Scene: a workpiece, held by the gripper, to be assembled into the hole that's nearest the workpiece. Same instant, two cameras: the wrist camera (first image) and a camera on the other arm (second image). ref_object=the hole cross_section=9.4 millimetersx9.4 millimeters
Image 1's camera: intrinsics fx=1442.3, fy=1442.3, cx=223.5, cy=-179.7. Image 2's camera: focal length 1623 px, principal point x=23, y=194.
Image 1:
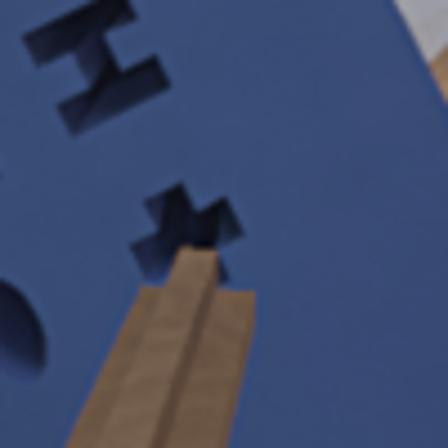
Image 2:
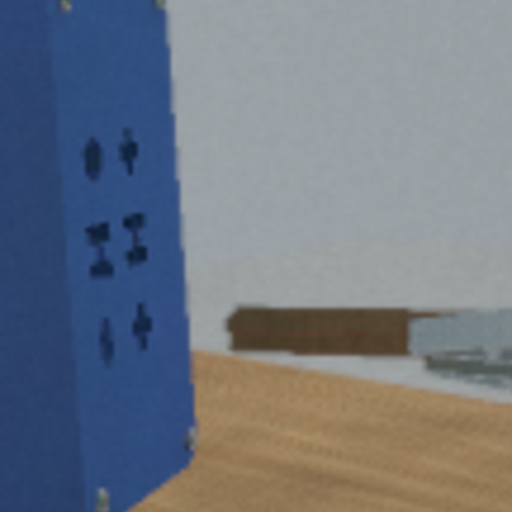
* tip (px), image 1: x=198, y=306
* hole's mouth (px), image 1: x=187, y=240
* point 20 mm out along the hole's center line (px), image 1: x=171, y=318
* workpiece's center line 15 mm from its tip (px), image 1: x=167, y=394
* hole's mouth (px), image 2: x=141, y=327
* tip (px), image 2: x=234, y=329
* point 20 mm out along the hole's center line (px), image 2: x=241, y=327
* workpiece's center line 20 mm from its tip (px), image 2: x=335, y=331
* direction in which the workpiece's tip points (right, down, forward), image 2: [-0.85, 0.02, 0.52]
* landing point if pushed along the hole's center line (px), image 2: x=145, y=328
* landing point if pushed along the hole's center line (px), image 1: x=208, y=238
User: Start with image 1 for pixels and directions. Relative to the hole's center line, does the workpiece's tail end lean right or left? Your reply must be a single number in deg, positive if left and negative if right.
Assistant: 4
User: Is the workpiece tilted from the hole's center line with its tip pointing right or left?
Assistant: right
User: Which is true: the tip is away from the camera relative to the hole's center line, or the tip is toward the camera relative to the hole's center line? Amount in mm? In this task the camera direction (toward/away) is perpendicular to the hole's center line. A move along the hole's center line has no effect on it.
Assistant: 0.5 mm toward
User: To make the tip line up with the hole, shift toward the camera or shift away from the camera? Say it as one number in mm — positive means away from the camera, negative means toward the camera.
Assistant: 0.5
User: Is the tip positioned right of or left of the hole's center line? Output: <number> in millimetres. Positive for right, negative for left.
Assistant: 1.7
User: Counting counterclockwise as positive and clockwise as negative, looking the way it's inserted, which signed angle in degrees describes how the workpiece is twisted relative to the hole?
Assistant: -28°
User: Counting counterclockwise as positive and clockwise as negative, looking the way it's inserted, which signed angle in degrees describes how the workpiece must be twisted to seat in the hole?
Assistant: 28°
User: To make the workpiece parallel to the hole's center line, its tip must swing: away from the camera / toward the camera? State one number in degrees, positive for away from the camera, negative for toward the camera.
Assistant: 3
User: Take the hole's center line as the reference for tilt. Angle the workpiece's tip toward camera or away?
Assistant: away
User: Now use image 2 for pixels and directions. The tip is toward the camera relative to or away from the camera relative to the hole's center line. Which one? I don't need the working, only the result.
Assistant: away
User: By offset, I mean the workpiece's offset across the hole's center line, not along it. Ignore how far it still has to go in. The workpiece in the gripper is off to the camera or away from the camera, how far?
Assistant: Away from the camera, 1.8 mm.
